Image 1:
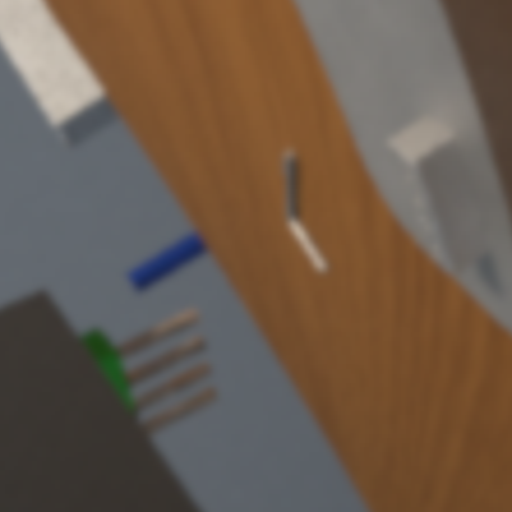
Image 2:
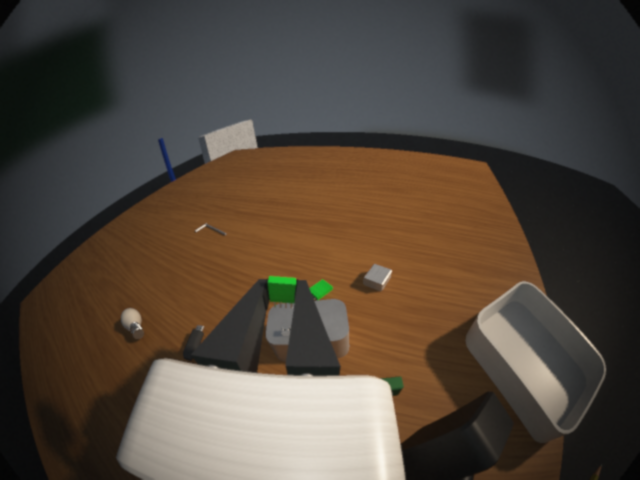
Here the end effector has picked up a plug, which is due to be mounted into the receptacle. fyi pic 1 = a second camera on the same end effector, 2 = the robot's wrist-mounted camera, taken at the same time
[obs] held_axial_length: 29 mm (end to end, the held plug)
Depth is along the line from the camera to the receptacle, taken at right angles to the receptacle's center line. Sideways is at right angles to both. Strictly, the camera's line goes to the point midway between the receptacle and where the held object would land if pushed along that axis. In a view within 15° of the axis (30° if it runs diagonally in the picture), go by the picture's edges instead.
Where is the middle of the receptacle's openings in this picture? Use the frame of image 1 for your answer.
[420, 211]

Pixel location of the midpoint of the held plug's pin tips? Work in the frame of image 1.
[206, 354]

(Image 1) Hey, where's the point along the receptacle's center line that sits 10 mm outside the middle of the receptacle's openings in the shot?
[339, 266]

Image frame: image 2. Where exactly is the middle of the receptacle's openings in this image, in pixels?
[291, 329]

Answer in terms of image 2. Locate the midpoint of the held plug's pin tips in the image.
[283, 307]

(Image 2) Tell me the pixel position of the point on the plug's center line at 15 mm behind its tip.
[282, 294]

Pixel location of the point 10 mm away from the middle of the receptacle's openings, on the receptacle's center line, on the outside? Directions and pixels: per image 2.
[289, 321]

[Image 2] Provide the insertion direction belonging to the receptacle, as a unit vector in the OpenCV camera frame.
[0.10, 0.81, 0.58]

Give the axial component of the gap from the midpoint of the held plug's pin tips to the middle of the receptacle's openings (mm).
26

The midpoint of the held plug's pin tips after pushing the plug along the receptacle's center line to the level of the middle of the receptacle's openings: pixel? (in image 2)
[290, 329]

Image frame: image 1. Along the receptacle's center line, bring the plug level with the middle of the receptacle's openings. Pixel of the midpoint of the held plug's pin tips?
[422, 215]

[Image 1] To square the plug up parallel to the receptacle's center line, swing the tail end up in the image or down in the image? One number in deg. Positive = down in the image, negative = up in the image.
3

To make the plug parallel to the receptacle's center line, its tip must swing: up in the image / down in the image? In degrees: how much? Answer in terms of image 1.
3° up

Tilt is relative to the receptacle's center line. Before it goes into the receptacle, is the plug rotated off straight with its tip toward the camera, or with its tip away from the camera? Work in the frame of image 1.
It's rotated with its tip away from the camera.

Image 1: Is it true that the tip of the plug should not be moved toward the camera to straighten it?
No

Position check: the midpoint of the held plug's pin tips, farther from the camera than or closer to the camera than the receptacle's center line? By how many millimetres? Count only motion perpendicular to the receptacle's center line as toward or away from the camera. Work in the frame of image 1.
1 mm farther

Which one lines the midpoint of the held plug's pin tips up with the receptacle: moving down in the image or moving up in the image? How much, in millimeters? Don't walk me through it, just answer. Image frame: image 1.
0 mm

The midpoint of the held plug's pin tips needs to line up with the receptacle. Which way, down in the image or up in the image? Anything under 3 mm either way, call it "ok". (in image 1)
ok

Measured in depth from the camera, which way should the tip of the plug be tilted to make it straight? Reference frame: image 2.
Toward the camera

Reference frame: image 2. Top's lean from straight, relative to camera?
11° toward the camera.
